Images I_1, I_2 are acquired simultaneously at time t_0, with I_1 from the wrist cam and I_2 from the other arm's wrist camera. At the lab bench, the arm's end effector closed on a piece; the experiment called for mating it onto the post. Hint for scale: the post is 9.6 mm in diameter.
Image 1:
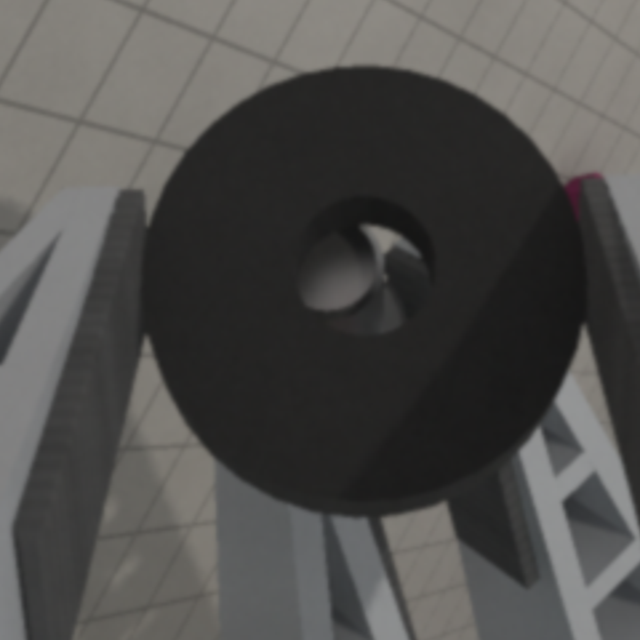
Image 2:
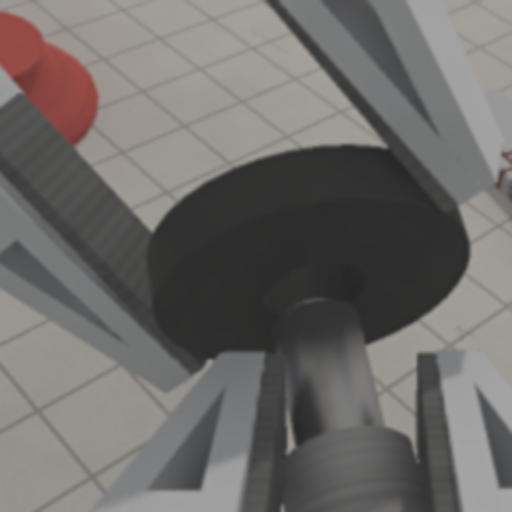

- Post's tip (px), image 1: [327, 262]
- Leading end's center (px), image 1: [363, 290]
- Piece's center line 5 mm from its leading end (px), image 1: [364, 270]
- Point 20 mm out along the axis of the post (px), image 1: [319, 156]
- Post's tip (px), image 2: [314, 318]
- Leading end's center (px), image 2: [315, 290]
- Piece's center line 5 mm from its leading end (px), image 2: [307, 252]
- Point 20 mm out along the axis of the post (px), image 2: [284, 178]
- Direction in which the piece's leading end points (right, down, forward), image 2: [0.21, 0.80, -0.57]
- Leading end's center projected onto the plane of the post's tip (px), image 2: [317, 298]
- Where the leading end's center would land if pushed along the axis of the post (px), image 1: [363, 295]

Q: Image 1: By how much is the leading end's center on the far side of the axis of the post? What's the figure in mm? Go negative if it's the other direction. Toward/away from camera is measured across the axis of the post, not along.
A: -3

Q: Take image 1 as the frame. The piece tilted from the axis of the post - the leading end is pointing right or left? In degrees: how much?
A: 1 degree left

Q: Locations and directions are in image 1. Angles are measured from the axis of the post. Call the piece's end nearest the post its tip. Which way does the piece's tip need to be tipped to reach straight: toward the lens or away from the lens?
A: Toward the lens, by 2°.
